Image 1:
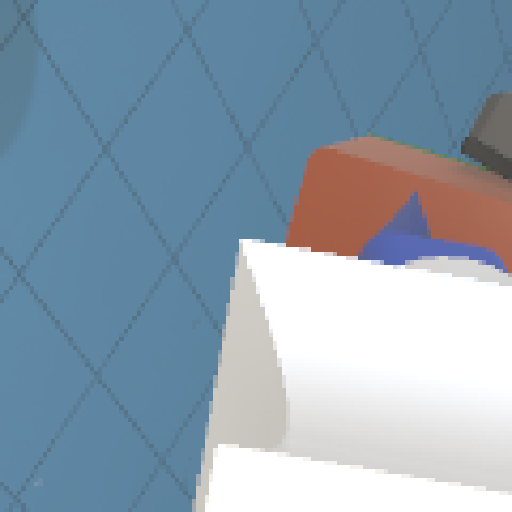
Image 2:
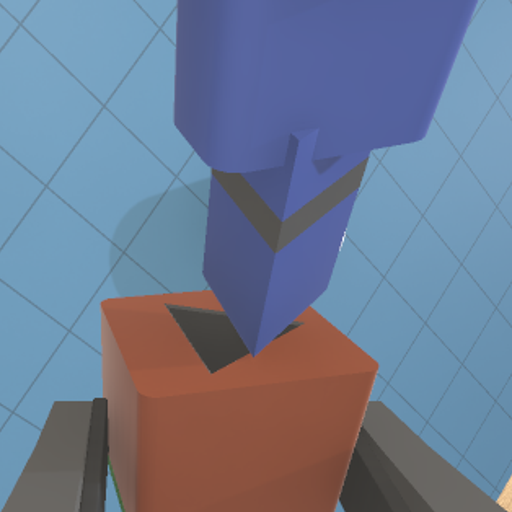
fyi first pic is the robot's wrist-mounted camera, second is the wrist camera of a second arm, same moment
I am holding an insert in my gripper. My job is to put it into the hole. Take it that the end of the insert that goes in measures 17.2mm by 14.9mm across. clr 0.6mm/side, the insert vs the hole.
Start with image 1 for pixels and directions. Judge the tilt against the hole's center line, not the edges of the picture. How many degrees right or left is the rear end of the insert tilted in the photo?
13.6° right.
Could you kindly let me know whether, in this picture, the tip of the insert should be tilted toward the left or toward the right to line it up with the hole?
The tip should be tilted toward the right.
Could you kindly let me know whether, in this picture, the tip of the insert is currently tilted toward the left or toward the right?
The tip is tilted toward the left.
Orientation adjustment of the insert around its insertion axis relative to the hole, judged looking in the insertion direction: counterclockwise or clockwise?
clockwise
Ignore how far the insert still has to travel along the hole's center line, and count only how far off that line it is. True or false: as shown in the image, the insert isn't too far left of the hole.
True
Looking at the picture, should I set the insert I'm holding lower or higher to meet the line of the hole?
lower
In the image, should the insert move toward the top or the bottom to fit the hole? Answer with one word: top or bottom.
bottom
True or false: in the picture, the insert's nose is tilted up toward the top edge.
True
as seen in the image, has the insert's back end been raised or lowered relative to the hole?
it's been lowered.
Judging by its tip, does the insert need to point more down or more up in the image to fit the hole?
down
